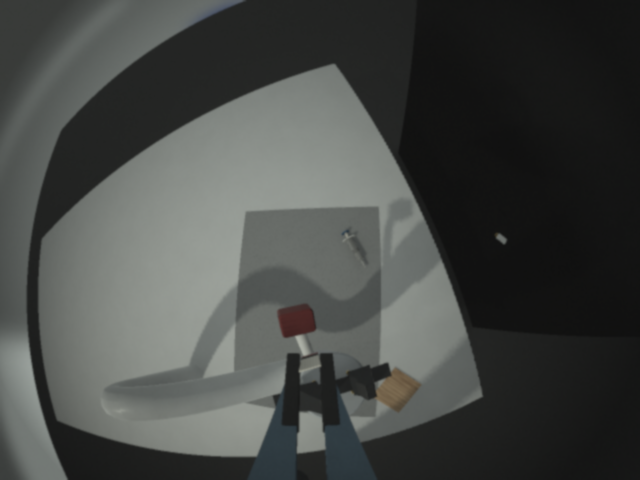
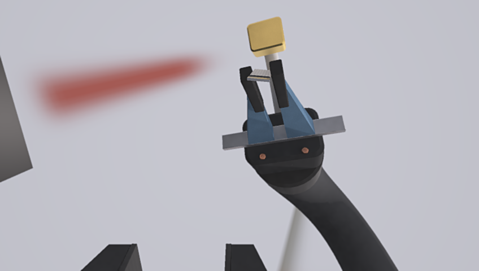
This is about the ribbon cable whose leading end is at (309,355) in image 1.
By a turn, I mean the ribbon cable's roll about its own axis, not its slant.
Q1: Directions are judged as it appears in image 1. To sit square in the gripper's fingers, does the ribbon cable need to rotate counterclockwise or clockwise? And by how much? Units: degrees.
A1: 17° clockwise

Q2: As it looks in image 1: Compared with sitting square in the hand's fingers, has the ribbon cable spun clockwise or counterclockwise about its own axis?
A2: counterclockwise

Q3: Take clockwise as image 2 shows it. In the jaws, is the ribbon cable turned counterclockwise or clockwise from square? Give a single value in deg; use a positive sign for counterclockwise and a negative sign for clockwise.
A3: -17

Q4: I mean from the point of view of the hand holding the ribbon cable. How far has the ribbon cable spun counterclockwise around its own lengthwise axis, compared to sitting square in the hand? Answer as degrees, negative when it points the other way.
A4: 17
